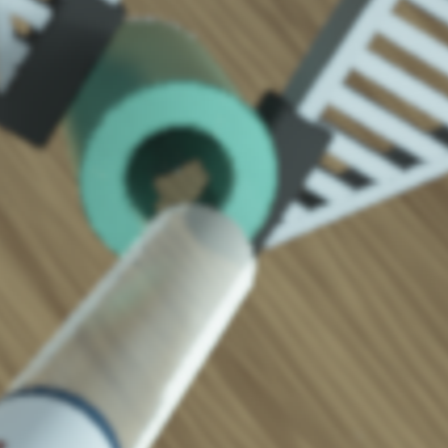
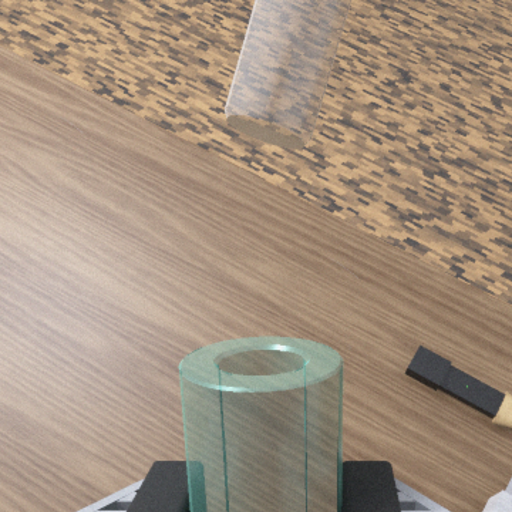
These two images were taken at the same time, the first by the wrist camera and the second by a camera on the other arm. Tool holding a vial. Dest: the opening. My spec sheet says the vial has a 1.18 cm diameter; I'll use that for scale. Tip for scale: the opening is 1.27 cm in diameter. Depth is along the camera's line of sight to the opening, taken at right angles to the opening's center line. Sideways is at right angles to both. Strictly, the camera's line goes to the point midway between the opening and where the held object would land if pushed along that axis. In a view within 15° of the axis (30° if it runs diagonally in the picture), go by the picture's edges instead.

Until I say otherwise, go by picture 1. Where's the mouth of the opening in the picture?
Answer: [177, 179]

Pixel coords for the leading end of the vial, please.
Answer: [197, 257]

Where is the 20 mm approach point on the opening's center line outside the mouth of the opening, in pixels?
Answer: [200, 226]

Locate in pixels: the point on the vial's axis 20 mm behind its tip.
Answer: [145, 328]

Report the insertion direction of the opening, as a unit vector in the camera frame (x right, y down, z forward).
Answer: [0.03, -0.30, 0.95]

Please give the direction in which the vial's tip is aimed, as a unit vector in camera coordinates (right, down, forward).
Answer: [0.39, -0.33, 0.86]

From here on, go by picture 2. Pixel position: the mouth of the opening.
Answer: [262, 358]

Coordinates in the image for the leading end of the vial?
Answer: [266, 132]

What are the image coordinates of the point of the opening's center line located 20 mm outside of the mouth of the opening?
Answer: [257, 219]

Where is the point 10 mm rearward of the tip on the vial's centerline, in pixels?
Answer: [287, 57]

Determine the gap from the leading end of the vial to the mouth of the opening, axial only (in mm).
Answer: 31.1

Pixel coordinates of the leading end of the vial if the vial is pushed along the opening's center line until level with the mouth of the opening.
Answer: [272, 356]

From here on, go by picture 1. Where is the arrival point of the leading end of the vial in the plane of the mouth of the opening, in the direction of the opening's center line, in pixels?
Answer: [162, 180]

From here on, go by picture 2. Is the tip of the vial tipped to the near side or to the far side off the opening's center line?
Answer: Near side

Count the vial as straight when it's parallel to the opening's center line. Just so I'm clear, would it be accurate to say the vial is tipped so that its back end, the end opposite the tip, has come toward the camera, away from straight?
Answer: No

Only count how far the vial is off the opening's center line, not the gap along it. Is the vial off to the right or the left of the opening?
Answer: It's off to the right.

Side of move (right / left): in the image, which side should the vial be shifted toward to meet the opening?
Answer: Left

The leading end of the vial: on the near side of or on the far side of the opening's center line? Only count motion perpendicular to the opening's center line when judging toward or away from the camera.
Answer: Far side

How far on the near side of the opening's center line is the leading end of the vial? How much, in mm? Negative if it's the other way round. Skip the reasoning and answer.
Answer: -0.8

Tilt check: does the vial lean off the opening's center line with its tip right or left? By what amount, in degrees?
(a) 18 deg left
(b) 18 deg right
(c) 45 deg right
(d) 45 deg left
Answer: a
